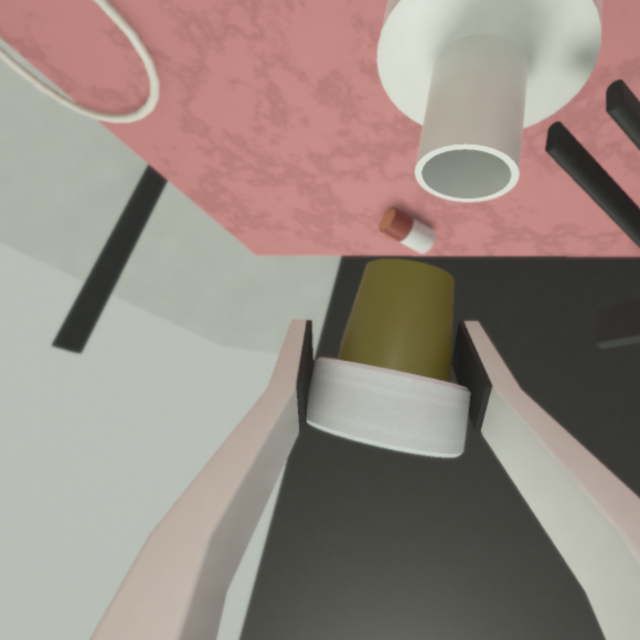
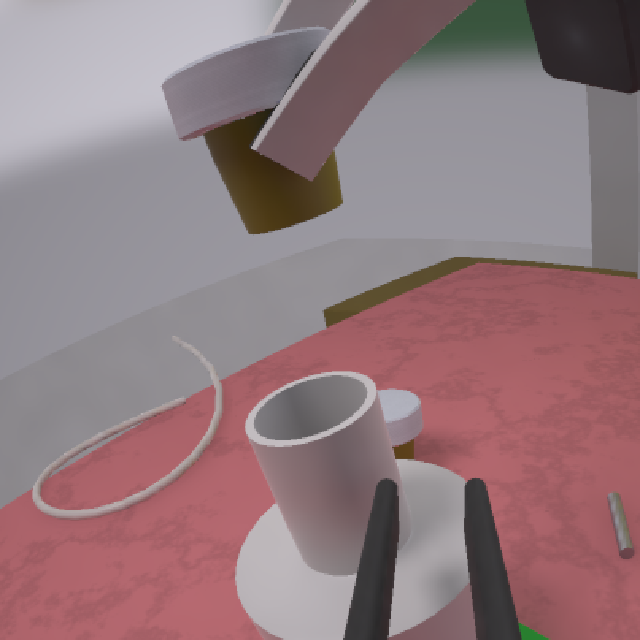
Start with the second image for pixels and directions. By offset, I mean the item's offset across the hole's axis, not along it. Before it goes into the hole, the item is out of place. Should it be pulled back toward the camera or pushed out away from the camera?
Pulled back

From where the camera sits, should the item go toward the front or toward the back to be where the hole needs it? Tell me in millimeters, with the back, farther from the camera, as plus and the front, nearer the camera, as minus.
-18.0 mm

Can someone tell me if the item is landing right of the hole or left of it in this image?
It's landing right of it.

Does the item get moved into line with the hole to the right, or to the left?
left

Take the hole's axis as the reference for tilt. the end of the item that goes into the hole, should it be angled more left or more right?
left

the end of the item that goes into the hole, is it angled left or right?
right

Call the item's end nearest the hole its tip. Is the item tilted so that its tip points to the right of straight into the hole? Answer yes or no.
yes
